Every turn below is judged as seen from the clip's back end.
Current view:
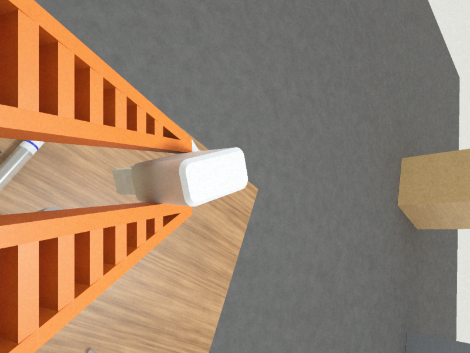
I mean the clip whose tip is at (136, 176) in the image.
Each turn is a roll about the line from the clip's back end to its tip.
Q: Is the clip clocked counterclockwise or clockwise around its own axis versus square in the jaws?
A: counterclockwise
